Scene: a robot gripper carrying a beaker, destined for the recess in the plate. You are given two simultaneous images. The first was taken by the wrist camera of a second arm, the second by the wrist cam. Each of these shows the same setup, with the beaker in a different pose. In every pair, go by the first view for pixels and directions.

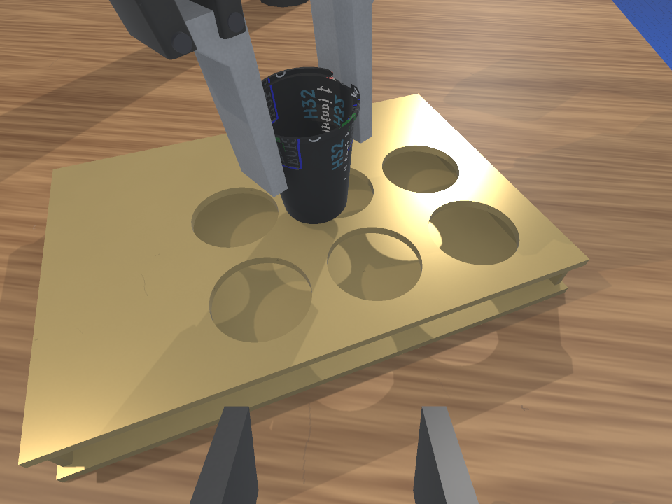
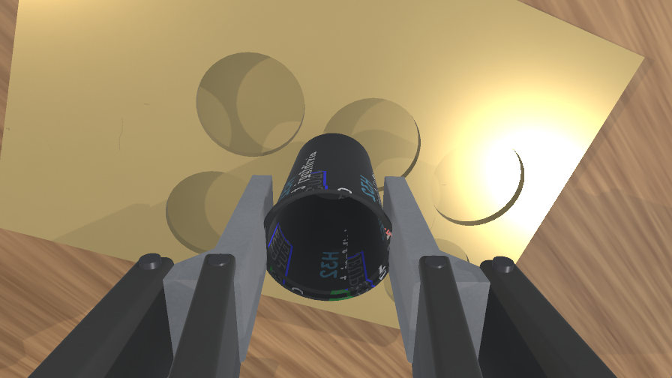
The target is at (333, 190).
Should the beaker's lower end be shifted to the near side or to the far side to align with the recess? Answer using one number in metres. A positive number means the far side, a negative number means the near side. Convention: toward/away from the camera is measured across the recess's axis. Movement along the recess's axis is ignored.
0.0141
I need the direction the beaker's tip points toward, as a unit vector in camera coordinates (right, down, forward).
[0.04, 0.55, 0.84]

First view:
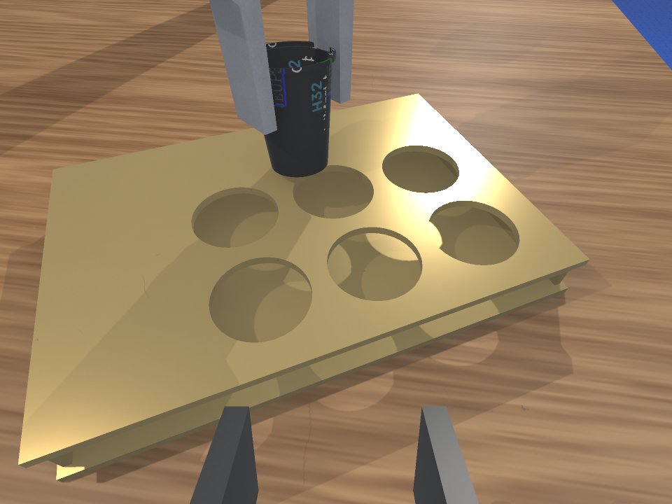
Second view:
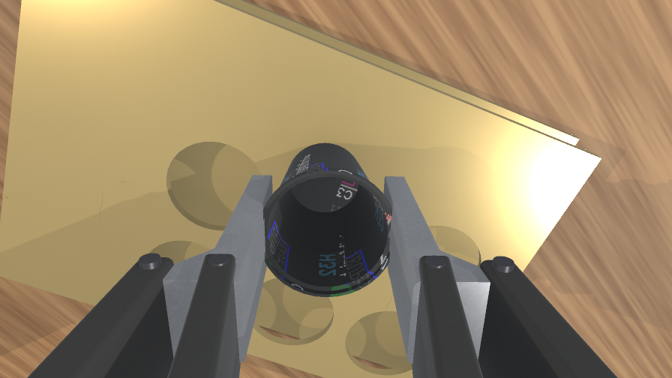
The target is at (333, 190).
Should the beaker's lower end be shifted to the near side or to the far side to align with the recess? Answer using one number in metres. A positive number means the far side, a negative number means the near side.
-0.0188
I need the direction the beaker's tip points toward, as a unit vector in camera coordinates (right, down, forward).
[0.02, 0.74, 0.67]

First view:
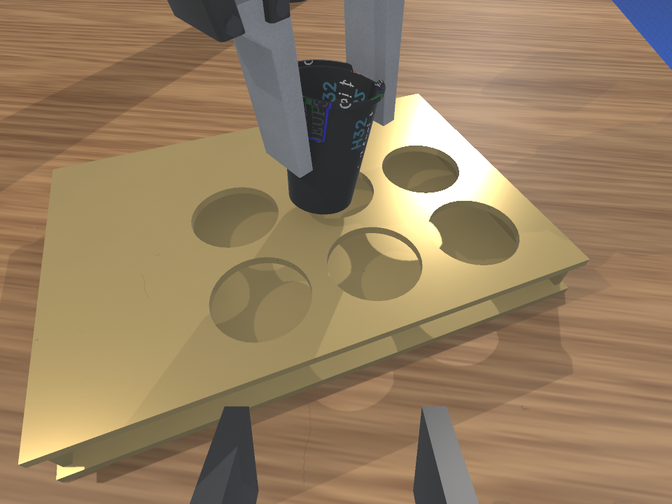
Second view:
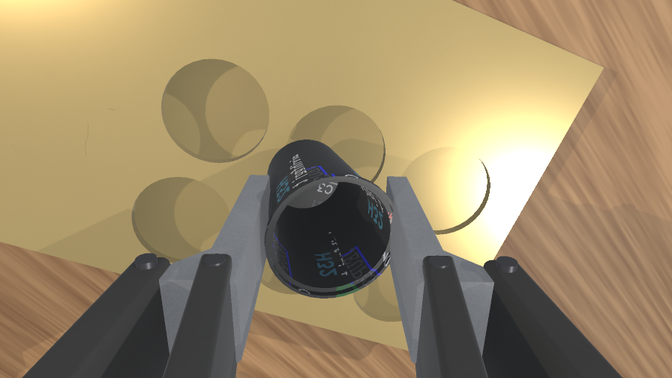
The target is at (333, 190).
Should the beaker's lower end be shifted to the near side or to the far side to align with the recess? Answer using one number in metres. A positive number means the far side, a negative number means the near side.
0.0125
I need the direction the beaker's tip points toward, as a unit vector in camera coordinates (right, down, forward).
[-0.11, 0.71, 0.70]
